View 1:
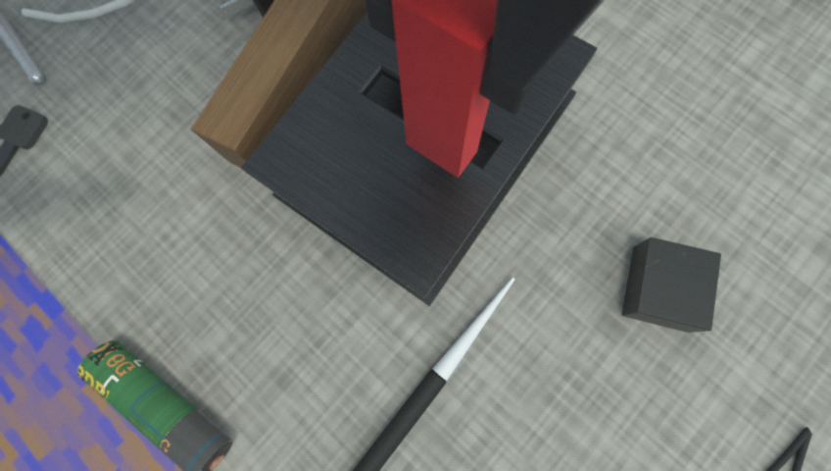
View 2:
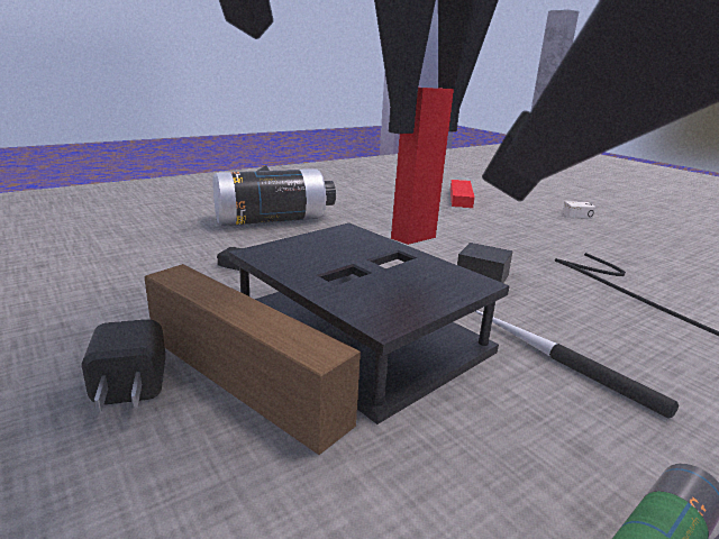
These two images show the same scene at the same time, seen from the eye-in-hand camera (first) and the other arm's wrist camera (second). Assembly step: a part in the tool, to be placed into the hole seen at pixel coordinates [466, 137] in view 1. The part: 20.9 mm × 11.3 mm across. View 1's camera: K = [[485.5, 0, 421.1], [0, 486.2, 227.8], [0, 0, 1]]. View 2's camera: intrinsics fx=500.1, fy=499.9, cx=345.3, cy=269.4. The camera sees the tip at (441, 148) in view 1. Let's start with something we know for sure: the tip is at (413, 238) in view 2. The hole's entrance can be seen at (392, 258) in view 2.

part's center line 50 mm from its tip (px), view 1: (447, 62)
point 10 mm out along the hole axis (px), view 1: (466, 125)
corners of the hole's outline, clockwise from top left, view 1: (450, 109), (500, 139), (481, 166), (432, 135)
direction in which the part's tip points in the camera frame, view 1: [0.01, 0.24, 0.97]
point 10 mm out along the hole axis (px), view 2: (393, 241)
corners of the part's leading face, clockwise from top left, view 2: (390, 238), (418, 232), (435, 237), (407, 244)
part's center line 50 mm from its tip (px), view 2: (424, 134)
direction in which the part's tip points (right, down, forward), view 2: [-0.05, 0.93, 0.35]
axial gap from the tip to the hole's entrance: 1.6 cm
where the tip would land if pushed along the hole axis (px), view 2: (410, 267)
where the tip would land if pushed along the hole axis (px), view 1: (442, 165)
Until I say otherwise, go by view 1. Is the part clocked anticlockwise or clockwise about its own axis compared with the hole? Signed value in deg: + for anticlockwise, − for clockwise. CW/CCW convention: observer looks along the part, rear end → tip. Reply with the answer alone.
0.0
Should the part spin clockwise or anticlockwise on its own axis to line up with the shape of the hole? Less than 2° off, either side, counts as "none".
none
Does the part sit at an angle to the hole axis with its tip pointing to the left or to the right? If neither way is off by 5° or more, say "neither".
neither
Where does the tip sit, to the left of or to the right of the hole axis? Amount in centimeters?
left, 0.9 cm
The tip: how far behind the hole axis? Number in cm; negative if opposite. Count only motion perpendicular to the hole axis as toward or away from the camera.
-1.1
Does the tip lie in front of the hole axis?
yes
